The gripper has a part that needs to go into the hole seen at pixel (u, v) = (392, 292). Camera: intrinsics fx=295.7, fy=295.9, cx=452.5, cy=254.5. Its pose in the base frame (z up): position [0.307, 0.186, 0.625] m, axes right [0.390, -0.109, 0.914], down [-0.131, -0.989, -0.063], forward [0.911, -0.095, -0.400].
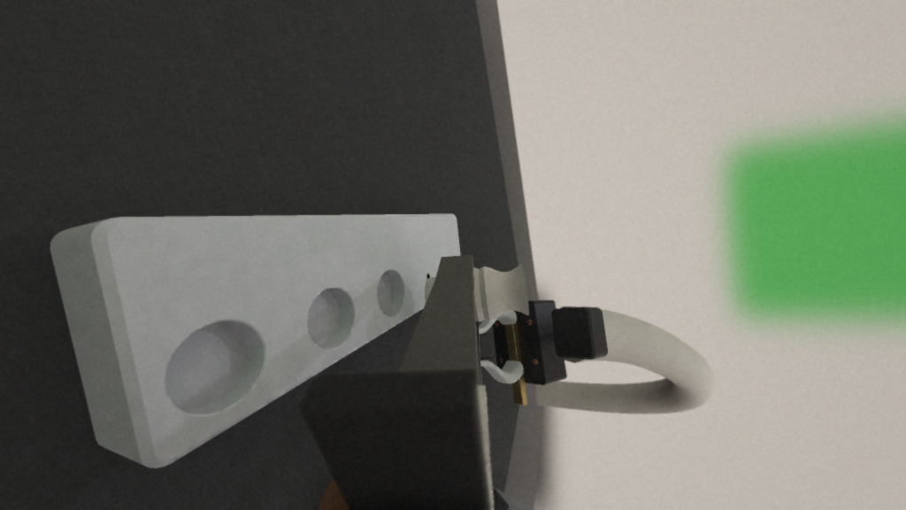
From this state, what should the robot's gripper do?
Tilt the part's back end 5 deg down in the image and 14 deg closer to the camera, pivoting on its tip. Move the part 3.8 mm up in the image and 15.5 mm closer to the camera. Then push it straight in.
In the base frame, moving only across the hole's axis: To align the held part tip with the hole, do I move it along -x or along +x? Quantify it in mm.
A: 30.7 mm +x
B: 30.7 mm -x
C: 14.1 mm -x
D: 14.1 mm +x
C
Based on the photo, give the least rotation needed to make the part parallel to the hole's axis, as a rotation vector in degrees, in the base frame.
[2, -15, 0]
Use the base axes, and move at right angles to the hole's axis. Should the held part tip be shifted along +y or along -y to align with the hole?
+y
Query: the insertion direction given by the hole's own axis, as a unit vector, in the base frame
[0.00, 0.00, -1.00]
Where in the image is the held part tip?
[430, 299]
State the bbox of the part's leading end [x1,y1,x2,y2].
[424, 278, 435, 320]
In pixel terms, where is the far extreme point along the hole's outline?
[404, 292]
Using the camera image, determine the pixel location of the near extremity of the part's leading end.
[424, 299]
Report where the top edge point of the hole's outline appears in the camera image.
[392, 269]
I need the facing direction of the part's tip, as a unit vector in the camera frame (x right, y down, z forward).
[-0.98, 0.12, 0.15]
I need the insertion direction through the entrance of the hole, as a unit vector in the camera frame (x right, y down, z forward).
[-0.91, 0.06, 0.40]
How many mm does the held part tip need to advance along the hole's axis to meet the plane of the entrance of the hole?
14.7 mm
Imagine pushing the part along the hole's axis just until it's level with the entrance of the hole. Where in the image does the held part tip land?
[407, 299]
